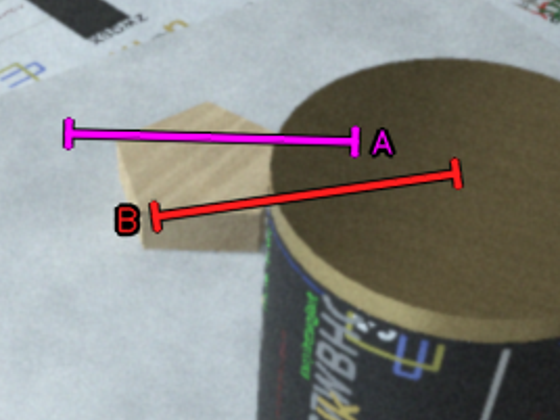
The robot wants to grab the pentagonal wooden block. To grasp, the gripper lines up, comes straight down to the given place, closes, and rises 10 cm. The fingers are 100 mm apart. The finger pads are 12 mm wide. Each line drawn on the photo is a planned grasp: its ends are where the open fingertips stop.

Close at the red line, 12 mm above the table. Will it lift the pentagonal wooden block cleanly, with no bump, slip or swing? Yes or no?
No
